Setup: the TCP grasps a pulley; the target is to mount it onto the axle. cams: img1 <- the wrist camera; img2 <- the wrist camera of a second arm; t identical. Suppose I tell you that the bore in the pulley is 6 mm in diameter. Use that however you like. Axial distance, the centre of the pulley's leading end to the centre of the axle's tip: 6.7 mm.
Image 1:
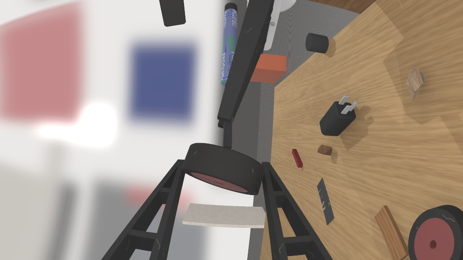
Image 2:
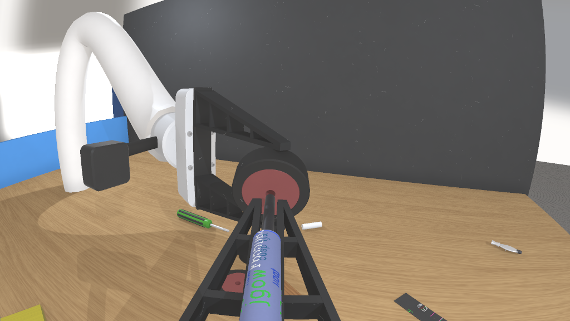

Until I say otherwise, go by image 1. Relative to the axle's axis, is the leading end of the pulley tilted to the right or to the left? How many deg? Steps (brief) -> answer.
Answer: Leading end at [227, 158]
10 mm back along its center line: [222, 174]
If it were straight, that would be at [226, 174]
The difference has a component of 4.6 px to the left
At about 1.66 px/mm, that's 4.6 / 1.66 = 2.8 mm
Its rear end leans asin(2.8 / 10) = 16° that way, so its leading end points to the right
Answer: Right, 16°

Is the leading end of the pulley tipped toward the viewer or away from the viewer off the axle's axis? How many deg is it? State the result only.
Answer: 0°
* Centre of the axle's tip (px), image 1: [227, 148]
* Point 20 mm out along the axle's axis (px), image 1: [226, 180]
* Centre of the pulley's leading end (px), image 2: [270, 193]
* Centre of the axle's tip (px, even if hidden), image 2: [270, 198]
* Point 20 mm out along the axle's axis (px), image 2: [271, 186]
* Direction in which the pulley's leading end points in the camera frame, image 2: [-0.01, 0.49, -0.87]
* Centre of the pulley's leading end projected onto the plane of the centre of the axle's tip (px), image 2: [270, 198]
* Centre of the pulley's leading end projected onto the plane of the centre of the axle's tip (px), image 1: [227, 148]
